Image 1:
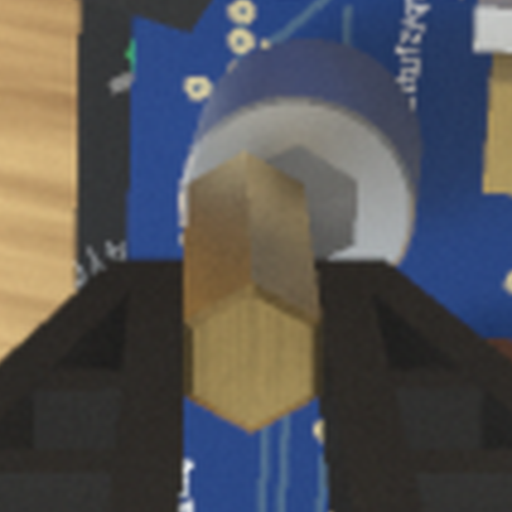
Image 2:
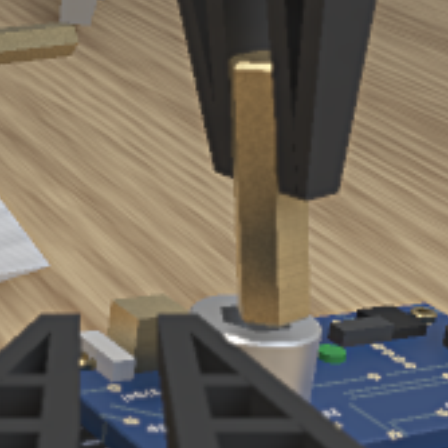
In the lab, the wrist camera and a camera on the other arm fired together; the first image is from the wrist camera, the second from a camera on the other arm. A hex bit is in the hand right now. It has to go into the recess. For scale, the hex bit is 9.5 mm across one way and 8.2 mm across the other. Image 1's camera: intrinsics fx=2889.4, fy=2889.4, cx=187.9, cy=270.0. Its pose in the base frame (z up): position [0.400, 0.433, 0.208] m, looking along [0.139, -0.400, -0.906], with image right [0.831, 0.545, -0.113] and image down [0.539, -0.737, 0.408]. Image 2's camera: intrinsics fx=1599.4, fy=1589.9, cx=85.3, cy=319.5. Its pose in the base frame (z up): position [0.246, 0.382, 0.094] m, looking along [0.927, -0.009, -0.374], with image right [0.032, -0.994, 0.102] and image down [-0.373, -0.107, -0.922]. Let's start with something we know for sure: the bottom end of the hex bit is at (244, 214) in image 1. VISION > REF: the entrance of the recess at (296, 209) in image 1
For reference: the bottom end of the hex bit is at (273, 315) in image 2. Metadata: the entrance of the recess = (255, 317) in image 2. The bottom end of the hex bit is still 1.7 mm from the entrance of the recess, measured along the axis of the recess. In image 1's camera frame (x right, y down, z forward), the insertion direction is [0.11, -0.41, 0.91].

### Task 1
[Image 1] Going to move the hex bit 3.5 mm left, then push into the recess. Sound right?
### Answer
No. That move goes the wrong way. Tilt the hex bit's back end 5° left and 9° away from the camera, pivoting on its tip. Turn it 2° clockwise, as seen from its back end. Shift the hex bit 3.5 mm right. Then push it straight in.

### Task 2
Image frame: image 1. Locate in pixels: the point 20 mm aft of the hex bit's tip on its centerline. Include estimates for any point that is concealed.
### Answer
(249, 300)

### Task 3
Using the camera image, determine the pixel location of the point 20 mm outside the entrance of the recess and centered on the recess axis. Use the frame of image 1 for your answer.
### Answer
(271, 331)

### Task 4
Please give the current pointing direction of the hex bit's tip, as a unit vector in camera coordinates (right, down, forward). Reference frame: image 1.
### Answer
[0.00, -0.29, 0.96]

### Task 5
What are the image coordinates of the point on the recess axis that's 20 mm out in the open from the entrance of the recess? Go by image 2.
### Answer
(279, 164)

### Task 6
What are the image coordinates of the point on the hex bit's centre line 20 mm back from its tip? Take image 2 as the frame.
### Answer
(269, 158)

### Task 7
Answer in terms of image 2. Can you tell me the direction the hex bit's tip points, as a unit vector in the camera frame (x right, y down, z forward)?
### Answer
[0.06, 0.93, 0.35]

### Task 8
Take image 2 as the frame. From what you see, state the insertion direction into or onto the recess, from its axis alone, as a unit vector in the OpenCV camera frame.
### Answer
[-0.10, 0.92, 0.37]

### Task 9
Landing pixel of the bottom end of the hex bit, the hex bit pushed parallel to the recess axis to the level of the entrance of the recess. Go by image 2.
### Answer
(271, 328)

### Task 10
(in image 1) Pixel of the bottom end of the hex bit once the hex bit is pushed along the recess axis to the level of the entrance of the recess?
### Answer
(246, 205)
